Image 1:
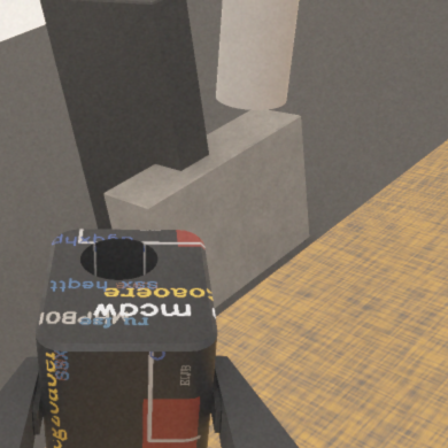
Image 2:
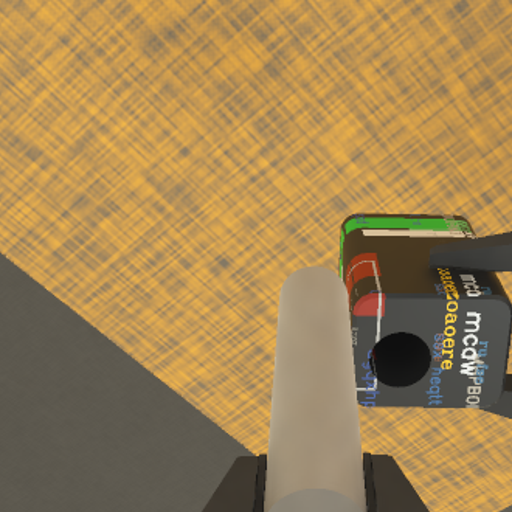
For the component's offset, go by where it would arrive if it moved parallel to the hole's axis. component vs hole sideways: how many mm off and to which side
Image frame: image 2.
15 mm, left

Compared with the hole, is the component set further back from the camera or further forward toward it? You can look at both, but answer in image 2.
Further forward

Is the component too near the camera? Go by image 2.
Yes
